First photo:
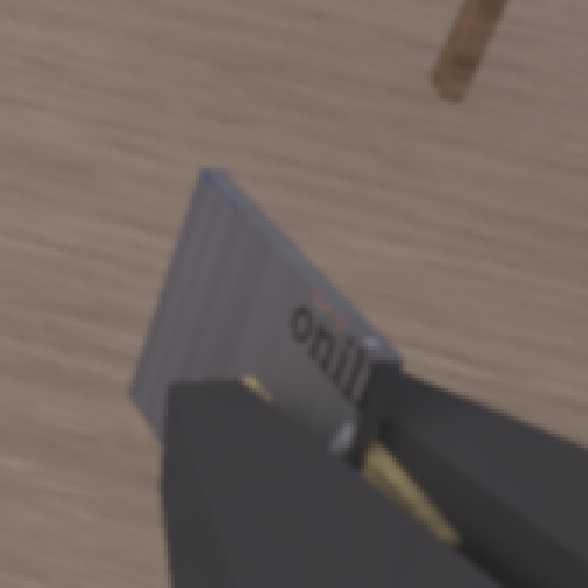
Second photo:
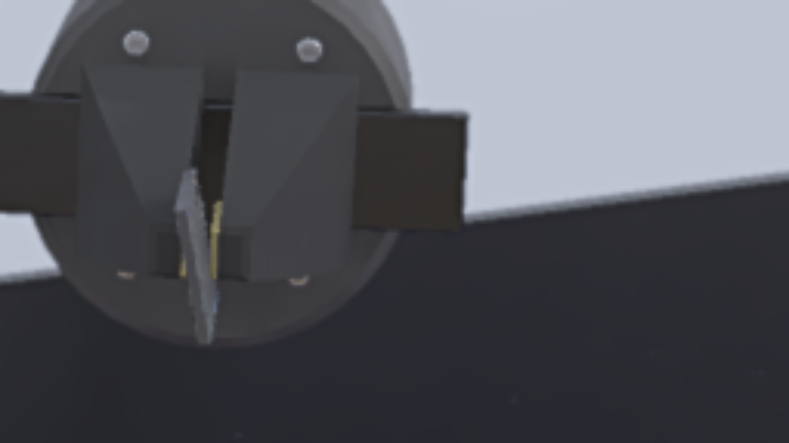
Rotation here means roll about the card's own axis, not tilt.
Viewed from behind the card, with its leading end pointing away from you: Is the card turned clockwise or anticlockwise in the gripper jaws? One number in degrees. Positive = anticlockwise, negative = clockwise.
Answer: -12

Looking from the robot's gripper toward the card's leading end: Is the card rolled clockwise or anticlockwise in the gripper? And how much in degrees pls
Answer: Clockwise, 12°

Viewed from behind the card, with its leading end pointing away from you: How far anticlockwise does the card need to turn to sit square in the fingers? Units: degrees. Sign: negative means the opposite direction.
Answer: 12

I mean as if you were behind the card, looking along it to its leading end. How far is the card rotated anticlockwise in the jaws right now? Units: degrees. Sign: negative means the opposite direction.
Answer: -12
